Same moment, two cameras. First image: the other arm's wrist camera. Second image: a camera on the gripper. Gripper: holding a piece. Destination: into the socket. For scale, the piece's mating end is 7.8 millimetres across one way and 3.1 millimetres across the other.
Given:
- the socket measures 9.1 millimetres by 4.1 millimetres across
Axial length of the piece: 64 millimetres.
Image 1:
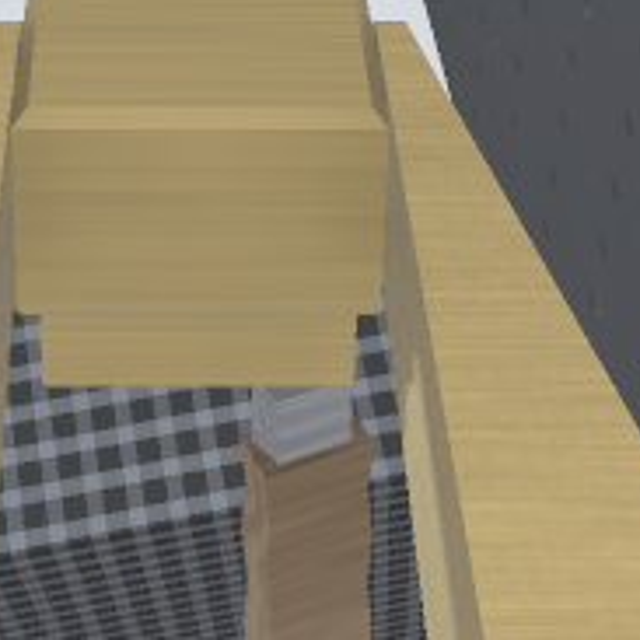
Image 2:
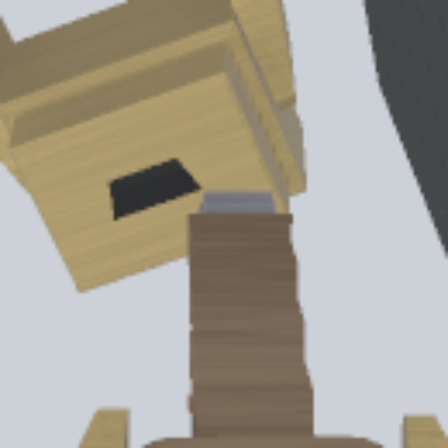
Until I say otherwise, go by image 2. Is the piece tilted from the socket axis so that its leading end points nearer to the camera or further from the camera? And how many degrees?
Further, 1 degree
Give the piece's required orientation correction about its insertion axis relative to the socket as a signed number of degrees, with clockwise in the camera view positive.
-23°
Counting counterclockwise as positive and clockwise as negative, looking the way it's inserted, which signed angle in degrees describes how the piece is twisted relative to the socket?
-23°
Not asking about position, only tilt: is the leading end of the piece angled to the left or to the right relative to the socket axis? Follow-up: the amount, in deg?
Left, 1 degree
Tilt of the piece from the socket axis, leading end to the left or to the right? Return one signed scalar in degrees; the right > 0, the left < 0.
-1
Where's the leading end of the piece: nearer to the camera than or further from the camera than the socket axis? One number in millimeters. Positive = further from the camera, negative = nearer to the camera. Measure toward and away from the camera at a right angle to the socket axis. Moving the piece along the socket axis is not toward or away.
-2.3
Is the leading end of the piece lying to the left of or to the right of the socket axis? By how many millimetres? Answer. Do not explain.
Right, 8.2 mm
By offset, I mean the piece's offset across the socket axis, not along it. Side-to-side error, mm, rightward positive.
8.2 mm
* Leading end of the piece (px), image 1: [306, 377]
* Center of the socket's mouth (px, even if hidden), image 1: [196, 308]
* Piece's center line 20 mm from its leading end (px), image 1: [307, 578]
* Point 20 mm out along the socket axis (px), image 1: [194, 516]
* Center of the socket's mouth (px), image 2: [150, 187]
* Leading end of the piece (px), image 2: [237, 205]
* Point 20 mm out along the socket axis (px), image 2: [142, 297]
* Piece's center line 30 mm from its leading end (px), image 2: [249, 386]
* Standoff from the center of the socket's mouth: 7.5 mm
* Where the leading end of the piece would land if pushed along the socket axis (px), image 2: [237, 167]
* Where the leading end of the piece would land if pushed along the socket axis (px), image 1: [308, 298]
